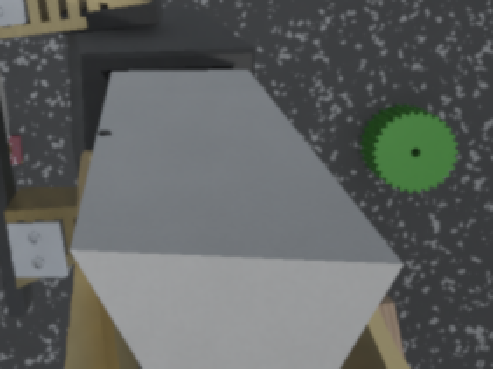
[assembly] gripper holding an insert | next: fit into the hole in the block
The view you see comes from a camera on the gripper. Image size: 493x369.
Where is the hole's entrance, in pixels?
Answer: (167, 105)

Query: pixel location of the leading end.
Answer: (180, 108)

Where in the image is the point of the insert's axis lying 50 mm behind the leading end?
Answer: (193, 168)

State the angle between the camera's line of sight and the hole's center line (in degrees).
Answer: 19°

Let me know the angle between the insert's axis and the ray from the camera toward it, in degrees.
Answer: 13°

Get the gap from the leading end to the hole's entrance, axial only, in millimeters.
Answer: 3.7 mm

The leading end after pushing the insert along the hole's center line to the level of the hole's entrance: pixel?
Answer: (177, 104)

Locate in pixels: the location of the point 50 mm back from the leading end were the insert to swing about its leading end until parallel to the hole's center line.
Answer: (235, 185)

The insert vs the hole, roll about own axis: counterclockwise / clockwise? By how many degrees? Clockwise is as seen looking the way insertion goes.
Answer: 0°

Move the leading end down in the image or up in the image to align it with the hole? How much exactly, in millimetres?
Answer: Down, 0.3 mm

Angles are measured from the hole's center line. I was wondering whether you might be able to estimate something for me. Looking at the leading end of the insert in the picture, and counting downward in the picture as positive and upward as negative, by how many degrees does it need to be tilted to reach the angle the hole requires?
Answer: -3°

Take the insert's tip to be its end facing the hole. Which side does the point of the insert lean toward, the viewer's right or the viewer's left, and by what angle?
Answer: The viewer's right, 9°

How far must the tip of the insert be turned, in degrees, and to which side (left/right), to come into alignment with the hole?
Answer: 9 degrees, left

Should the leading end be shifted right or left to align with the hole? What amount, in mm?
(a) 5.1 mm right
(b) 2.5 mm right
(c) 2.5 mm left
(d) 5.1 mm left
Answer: c

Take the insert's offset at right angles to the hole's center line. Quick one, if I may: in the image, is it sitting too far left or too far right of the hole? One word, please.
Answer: right

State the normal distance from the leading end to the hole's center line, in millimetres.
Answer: 2.6 mm
